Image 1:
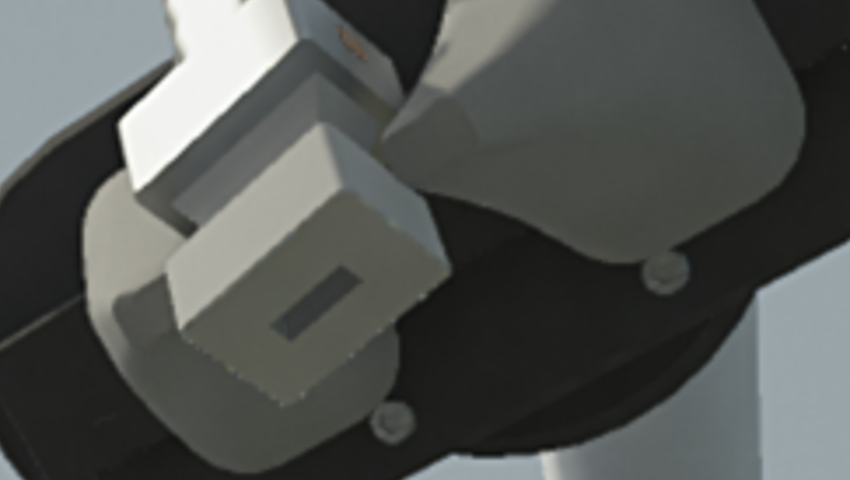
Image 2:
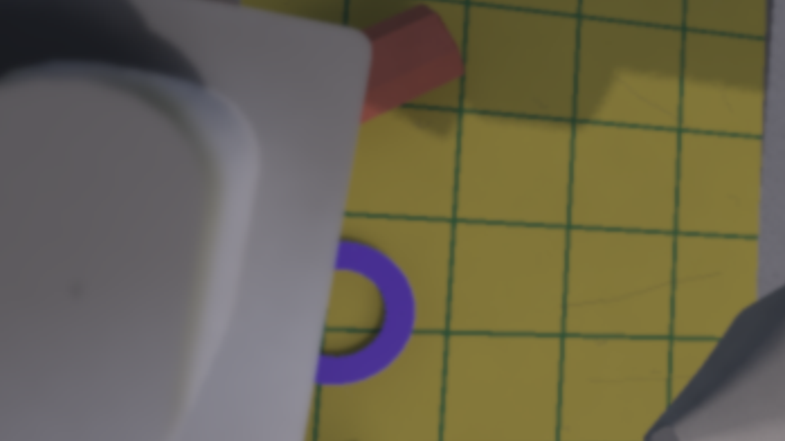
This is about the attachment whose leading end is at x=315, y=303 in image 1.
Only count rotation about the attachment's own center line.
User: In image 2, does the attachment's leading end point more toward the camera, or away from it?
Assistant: away
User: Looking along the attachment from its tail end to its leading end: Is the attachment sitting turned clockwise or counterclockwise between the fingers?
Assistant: clockwise
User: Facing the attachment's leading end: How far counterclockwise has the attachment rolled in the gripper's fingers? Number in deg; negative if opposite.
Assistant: 9.1
